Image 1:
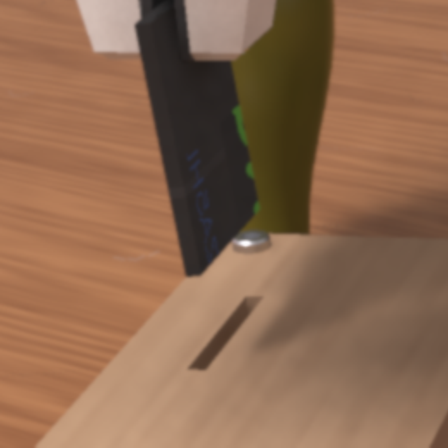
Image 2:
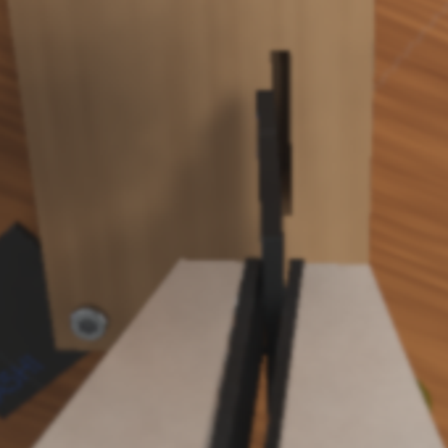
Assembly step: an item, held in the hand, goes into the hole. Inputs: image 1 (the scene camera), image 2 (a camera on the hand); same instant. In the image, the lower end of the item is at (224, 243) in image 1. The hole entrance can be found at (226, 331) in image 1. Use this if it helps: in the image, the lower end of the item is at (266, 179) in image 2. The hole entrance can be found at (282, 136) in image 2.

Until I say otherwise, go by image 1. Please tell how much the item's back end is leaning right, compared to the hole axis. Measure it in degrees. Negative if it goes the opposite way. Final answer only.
-6
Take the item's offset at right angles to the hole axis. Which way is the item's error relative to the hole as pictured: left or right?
Right
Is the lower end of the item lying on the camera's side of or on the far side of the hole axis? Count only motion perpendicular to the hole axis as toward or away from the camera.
camera's side
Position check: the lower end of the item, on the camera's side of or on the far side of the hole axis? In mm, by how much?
camera's side, 0.8 mm
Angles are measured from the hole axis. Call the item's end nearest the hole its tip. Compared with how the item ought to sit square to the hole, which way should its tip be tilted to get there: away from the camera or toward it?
Away from the camera
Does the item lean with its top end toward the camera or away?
away
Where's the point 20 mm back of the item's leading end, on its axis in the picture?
(194, 90)
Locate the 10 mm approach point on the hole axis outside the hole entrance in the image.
(220, 257)
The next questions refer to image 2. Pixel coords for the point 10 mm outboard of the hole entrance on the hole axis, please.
(275, 174)
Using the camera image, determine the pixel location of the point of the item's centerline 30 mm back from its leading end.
(274, 329)
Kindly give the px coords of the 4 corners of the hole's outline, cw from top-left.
(270, 49), (290, 49), (292, 216), (274, 216)
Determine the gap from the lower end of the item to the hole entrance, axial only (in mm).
12.2 mm
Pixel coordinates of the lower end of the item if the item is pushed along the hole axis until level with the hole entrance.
(275, 132)
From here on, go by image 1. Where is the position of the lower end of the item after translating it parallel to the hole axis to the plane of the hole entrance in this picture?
(231, 333)
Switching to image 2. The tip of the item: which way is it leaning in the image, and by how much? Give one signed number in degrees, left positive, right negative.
7°
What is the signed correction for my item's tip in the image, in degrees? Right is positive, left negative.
7°
